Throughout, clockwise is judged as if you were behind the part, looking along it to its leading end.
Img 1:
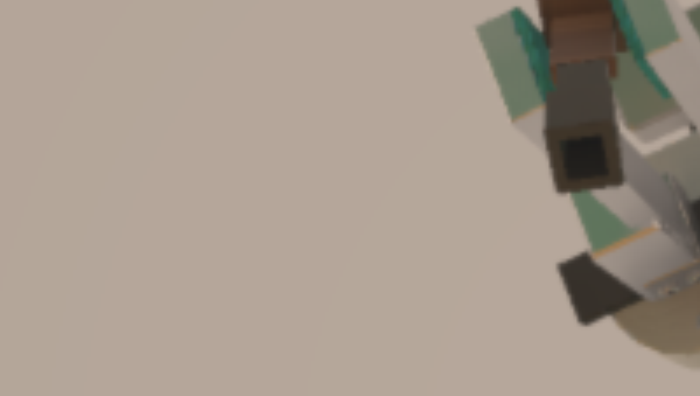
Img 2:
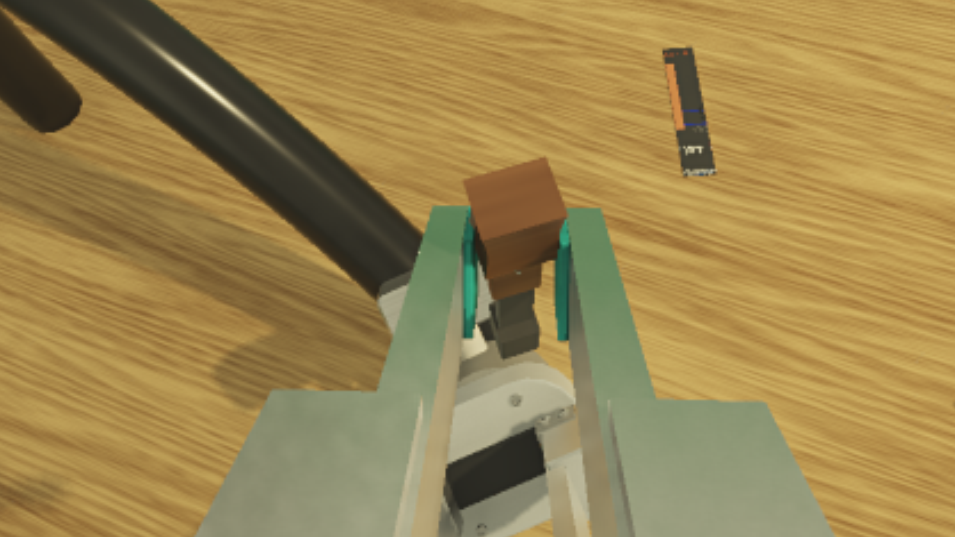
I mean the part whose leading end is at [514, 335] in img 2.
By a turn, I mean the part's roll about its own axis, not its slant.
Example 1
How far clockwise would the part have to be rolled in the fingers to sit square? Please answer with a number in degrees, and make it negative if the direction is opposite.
18
